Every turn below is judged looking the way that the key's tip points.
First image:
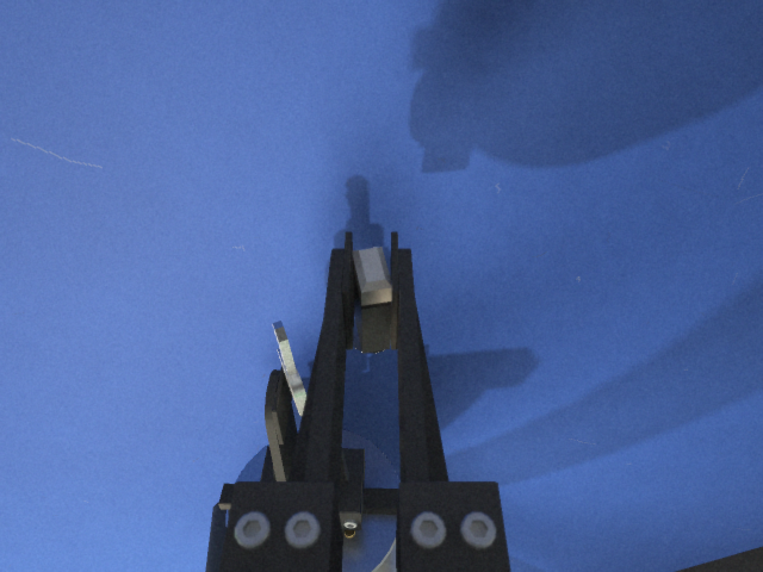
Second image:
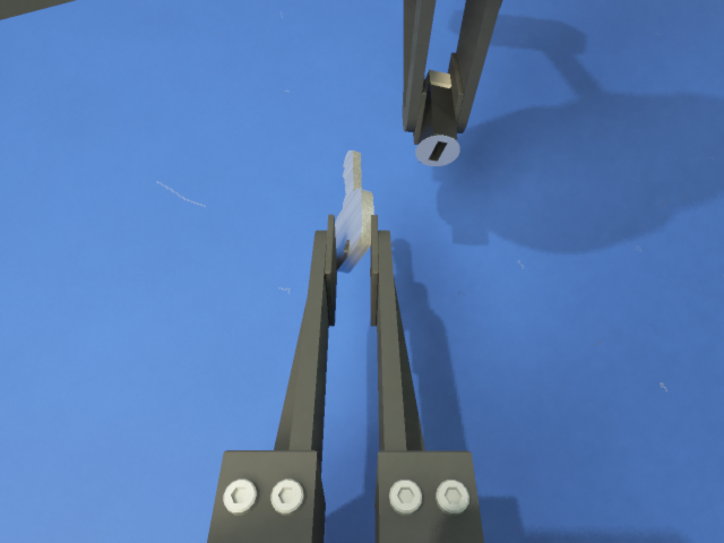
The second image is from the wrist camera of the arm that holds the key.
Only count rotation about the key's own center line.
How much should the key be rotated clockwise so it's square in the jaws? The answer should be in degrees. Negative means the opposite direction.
-25.4
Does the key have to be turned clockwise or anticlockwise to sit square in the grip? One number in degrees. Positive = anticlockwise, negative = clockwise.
25.4
